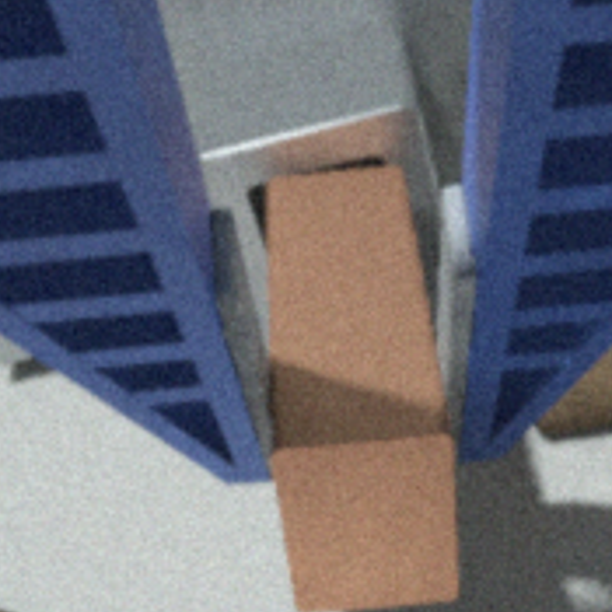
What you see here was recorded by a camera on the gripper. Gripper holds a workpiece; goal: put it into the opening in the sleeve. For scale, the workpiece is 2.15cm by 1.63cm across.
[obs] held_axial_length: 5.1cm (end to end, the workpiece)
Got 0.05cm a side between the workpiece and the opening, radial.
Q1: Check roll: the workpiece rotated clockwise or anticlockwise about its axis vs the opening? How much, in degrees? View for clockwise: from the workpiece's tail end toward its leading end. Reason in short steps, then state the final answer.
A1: Across its leading end, its midline runs from [276, 257] to [408, 244]
Matched to the opening, that would run from [278, 267] to [407, 235]
So it's rolled about 10° clockwise
Answer: Clockwise, 10°
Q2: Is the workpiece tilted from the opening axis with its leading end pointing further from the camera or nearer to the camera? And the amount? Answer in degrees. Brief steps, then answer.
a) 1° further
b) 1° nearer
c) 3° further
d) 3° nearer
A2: If it were straight, the workpiece would be seen about 33° from end-on
It's seen about 30° from end-on
Its tail end leans 33 - 30 = 3° nearer to the camera, so its leading end points further from the camera
Answer: c
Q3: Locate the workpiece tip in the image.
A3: [342, 251]
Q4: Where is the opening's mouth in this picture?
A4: [337, 248]
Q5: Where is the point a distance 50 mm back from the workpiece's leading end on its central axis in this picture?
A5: [369, 524]
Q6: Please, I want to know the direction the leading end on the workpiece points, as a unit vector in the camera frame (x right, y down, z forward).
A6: [-0.08, -0.67, 0.74]
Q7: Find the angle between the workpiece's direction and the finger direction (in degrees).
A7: 60°
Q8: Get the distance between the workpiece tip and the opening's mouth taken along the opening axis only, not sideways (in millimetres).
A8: 2.1 mm
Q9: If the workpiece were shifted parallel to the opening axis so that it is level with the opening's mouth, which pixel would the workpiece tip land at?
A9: [341, 241]
